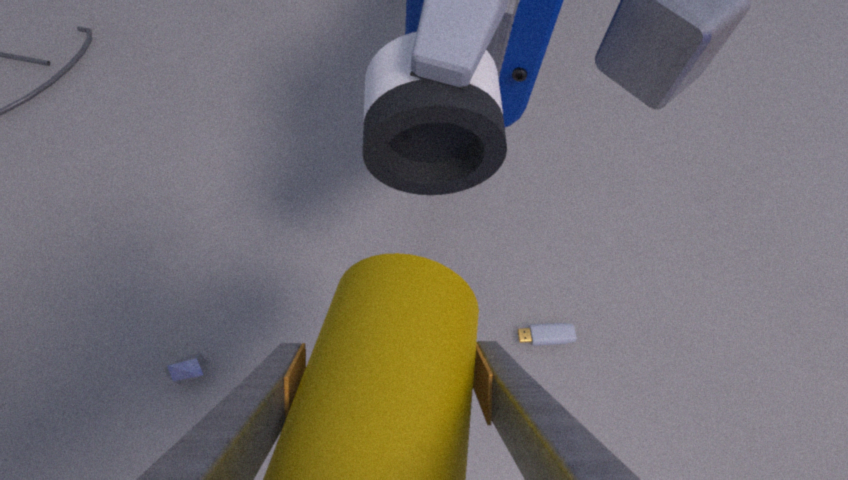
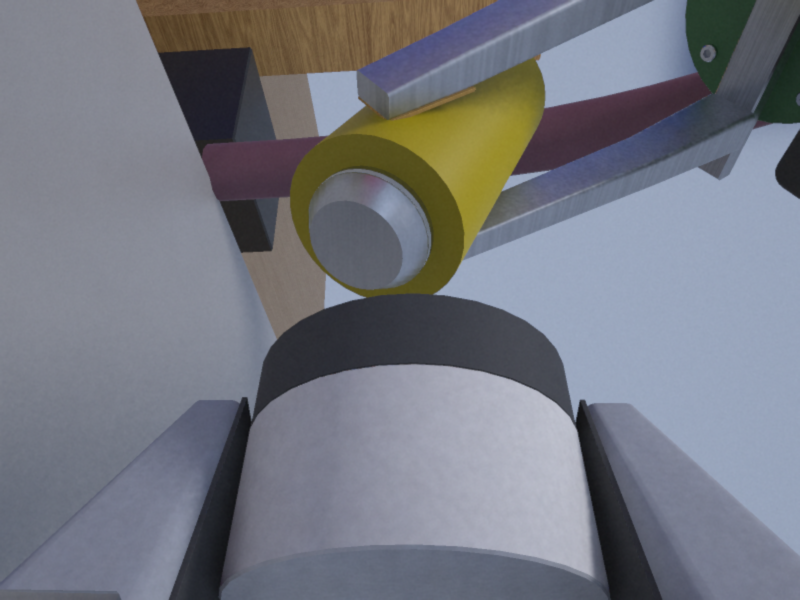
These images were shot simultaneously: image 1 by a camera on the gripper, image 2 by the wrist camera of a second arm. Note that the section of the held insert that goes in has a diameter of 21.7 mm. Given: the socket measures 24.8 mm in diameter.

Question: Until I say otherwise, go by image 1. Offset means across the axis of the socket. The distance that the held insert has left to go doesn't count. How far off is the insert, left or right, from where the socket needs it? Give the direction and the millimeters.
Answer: 6.5 mm left
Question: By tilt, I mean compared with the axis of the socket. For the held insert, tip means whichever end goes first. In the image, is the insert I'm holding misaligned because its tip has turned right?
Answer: Yes
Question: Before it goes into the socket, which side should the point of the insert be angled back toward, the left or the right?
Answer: It should be angled back toward the left.
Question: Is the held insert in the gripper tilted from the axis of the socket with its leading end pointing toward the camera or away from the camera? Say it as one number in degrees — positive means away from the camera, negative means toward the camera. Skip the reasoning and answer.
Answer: +22
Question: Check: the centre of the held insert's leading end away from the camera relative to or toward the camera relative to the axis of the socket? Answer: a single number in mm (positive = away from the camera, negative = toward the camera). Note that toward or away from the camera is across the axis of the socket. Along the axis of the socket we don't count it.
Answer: +8.5
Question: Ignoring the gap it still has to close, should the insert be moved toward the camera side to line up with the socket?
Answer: Yes
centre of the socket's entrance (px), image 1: [434, 156]
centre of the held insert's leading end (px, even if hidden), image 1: [411, 284]
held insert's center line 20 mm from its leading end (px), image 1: [396, 353]
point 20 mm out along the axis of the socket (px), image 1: [438, 226]
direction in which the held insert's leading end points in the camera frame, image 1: [0.14, -0.64, 0.75]
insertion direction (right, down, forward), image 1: [-0.03, -0.89, 0.46]
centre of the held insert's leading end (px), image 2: [355, 247]
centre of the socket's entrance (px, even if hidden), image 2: [411, 391]
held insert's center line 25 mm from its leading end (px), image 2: [410, 181]
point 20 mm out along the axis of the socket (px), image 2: [411, 270]
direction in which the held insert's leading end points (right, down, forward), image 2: [-0.38, 0.57, -0.73]
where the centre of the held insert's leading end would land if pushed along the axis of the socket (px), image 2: [341, 415]
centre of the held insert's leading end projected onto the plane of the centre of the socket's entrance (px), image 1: [410, 176]
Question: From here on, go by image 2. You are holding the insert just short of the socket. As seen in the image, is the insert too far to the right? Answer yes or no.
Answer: No
